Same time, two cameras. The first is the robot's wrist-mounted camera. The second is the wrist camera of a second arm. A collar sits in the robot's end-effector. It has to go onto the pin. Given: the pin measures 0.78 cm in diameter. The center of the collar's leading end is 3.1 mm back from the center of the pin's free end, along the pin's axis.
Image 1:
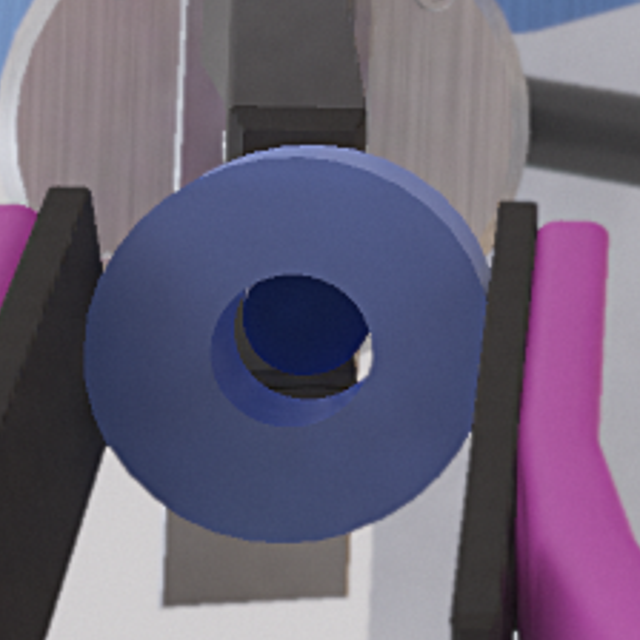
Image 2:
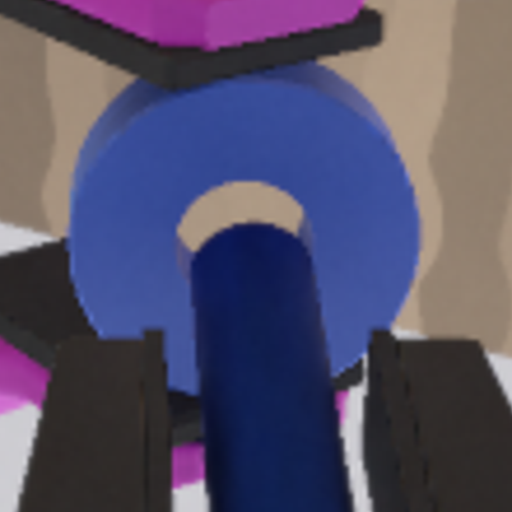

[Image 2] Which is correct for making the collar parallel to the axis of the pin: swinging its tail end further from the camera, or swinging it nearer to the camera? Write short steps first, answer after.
Leading end at [244, 246]
10 mm back along its center line: [234, 189]
If it were straight, that would be at [235, 166]
The difference has a component of 21.9 px further from the camera
At about 12.47 px/mm, that's 21.9 / 12.47 = 1.8 mm
Its tail end leans asin(1.8 / 10) = 10° that way, so its leading end points nearer to the camera
Answer: Nearer

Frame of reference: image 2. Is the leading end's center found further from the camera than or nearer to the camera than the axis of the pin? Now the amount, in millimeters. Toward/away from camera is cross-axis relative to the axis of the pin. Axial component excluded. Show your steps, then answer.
Leading end at [244, 246], pin at [251, 274]
Gap along the axis ≈ 3.1 mm
Pushed straight on, it lands at [247, 273]
Its miss has a component of 0.7 px nearer to the camera
Scale that way ≈ 13.24 px/mm
Offset = 0.7 / 13.24 = 0.1 mm
Answer: Nearer, 0.1 mm

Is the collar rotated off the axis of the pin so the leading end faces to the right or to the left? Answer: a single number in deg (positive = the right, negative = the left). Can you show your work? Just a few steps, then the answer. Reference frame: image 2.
Leading end at [244, 246]
10 mm back along its center line: [234, 189]
If it were straight, that would be at [235, 166]
The difference has a component of 3.0 px to the left
At about 14.66 px/mm, that's 3.0 / 14.66 = 0.2 mm
Its tail end leans asin(0.2 / 10) = 1° that way, so its leading end points to the right
Answer: 1
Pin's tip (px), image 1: [308, 314]
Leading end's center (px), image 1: [310, 327]
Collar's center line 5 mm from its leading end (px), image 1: [297, 343]
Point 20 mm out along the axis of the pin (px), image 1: [319, 385]
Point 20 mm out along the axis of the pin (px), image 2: [232, 116]
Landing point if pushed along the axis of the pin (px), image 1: [309, 317]
